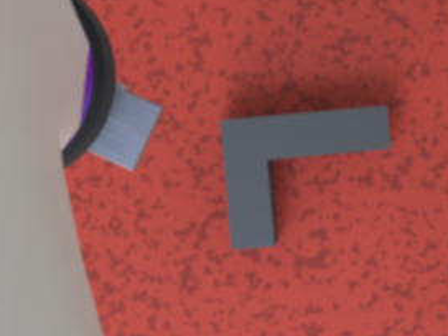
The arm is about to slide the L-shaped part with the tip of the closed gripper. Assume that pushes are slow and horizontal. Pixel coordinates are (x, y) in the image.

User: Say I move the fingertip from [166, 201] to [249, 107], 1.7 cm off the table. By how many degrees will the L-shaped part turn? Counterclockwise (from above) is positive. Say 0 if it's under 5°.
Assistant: -25
